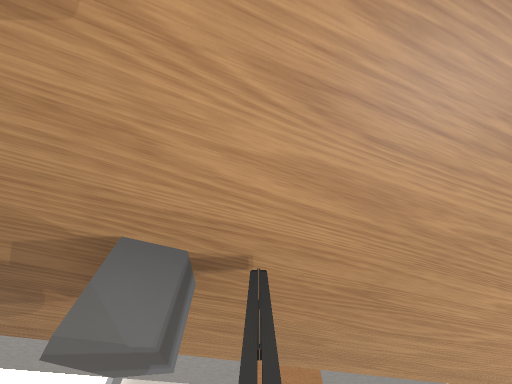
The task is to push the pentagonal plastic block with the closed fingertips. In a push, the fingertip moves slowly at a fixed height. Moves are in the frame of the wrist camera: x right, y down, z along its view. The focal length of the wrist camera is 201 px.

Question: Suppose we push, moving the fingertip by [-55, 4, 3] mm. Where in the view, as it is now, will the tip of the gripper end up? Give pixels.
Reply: [161, 280]

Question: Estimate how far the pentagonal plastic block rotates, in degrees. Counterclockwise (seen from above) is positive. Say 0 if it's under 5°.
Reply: 0
